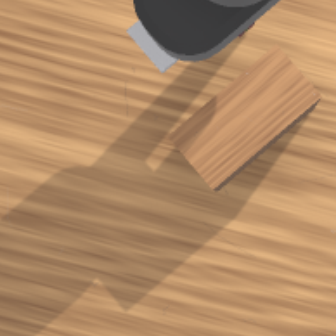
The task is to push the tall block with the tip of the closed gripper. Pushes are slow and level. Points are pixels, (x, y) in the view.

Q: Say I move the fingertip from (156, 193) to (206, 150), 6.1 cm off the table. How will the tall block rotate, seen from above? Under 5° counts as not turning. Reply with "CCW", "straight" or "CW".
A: straight
